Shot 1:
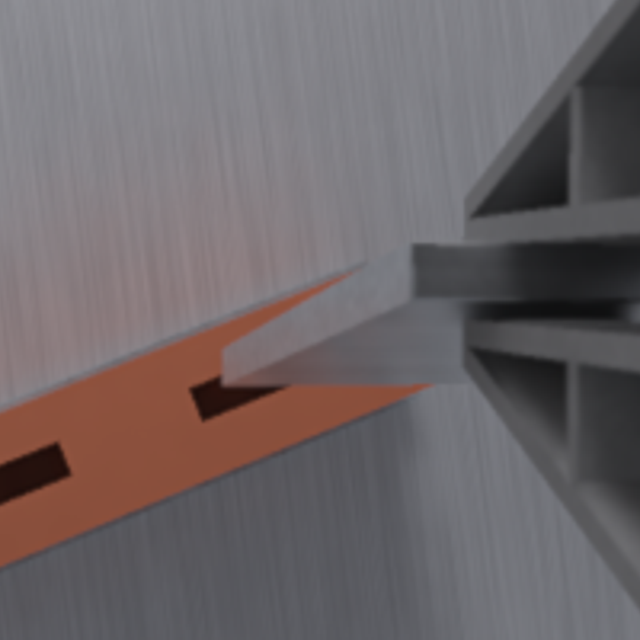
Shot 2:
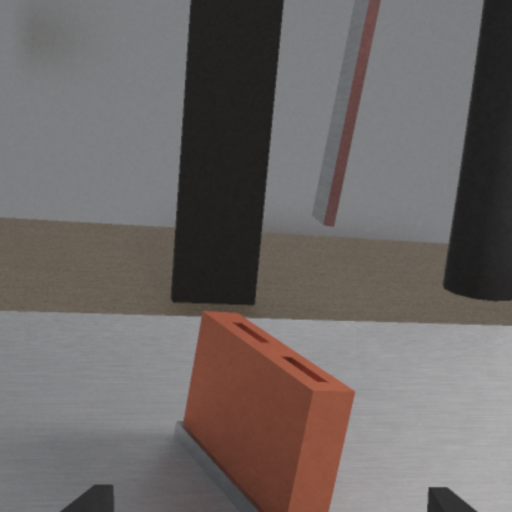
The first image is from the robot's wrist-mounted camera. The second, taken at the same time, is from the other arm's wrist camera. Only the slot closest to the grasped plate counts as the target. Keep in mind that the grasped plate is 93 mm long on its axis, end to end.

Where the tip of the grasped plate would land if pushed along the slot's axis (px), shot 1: (276, 393)
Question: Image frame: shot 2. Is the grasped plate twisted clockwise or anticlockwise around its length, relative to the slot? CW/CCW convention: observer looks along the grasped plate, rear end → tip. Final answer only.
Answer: Clockwise
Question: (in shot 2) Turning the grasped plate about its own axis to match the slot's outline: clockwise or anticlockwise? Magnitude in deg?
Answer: 22° anticlockwise
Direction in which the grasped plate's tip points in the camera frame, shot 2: [-0.19, 0.96, 0.21]
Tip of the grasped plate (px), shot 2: (322, 221)
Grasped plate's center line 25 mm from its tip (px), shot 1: (399, 349)
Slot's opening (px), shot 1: (296, 364)
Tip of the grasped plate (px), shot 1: (351, 367)
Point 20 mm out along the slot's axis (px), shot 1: (323, 352)
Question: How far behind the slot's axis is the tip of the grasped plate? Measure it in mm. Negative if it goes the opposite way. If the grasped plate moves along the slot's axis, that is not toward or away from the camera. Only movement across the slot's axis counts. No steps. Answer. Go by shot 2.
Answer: 2
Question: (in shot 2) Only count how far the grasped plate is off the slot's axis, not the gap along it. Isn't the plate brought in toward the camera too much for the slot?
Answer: No
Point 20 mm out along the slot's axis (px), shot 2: (315, 314)
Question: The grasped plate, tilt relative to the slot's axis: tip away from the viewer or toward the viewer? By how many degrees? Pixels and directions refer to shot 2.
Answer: 0°
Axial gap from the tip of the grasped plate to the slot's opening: 52 mm
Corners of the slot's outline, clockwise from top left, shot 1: (188, 388), (388, 306), (401, 340), (202, 422)
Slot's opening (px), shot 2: (303, 369)
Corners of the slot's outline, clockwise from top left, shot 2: (280, 356), (291, 356), (328, 382), (317, 382)
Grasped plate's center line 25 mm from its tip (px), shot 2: (337, 147)
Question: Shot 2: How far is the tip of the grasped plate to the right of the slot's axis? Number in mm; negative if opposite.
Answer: -4
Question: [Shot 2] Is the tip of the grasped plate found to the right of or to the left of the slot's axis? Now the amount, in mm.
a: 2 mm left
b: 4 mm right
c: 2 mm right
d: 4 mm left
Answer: d
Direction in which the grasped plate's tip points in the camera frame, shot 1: [-0.26, 0.12, 0.96]
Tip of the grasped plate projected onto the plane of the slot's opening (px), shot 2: (293, 365)
